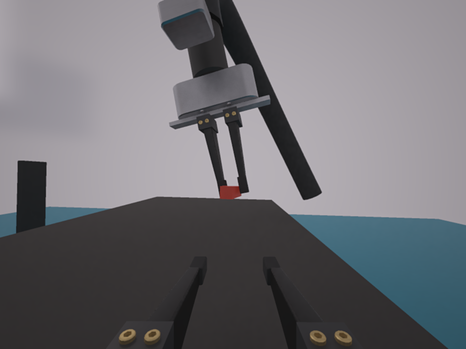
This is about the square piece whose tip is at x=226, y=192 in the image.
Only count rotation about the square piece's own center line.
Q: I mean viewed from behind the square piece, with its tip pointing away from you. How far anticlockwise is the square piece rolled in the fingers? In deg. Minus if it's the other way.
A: 13

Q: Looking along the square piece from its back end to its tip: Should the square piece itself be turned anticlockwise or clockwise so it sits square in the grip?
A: clockwise
